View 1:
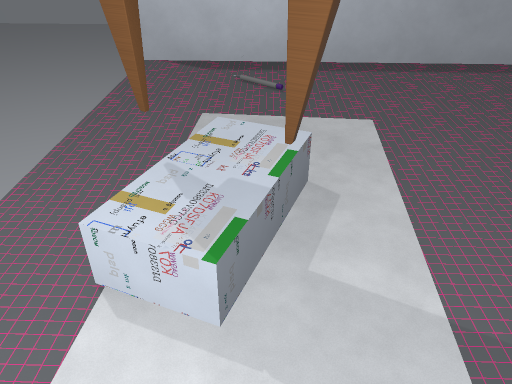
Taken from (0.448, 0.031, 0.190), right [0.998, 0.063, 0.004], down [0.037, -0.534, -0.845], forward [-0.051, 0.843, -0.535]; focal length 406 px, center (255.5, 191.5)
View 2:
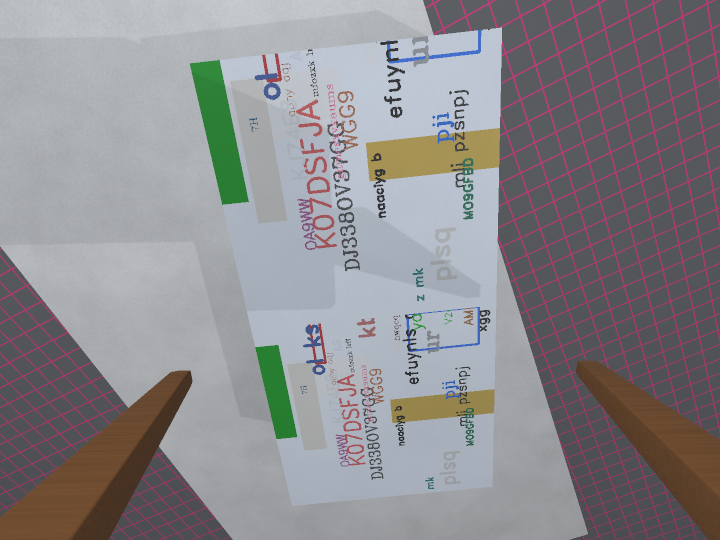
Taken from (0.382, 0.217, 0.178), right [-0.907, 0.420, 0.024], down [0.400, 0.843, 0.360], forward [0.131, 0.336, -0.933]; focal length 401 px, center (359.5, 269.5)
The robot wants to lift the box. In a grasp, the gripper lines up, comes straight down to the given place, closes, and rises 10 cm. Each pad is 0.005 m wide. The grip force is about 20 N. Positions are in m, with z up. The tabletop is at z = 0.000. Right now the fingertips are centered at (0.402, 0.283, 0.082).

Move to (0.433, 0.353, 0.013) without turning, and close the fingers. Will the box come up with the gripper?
Yes

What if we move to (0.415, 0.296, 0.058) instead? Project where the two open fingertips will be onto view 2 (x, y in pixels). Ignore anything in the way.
(206, 377) and (515, 370)

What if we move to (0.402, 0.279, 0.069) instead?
(201, 341) and (551, 333)

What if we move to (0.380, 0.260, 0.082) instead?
(215, 280) and (638, 271)

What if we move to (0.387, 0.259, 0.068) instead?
(208, 265) and (581, 258)
